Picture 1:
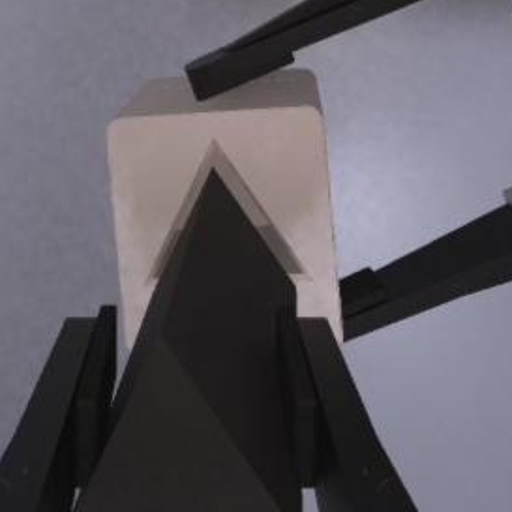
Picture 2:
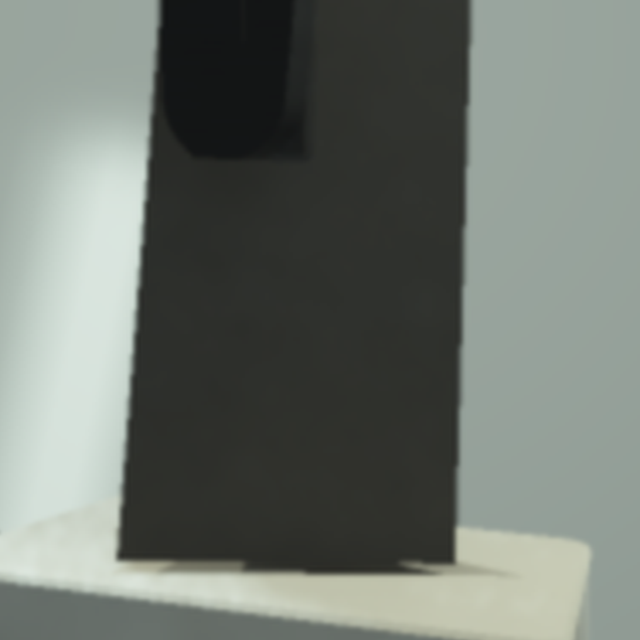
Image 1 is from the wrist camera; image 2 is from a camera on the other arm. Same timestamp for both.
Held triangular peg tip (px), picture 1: [220, 248]
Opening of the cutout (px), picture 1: [222, 235]
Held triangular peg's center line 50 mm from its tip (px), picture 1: [174, 470]
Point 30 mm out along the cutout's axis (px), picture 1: [201, 334]
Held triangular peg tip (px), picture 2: [266, 543]
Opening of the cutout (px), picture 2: [292, 550]
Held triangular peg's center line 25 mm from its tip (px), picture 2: [285, 209]
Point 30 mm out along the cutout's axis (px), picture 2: [313, 148]
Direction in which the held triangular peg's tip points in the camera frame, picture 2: [-0.06, 0.98, -0.20]
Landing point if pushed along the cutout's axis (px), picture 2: [266, 545]
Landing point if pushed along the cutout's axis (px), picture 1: [220, 248]

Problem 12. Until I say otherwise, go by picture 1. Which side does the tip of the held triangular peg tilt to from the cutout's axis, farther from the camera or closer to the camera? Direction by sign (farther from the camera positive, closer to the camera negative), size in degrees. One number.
0

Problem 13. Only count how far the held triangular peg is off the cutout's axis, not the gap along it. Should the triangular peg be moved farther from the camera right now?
No

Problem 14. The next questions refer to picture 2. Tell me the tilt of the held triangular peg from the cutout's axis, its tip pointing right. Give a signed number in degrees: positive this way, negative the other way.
0
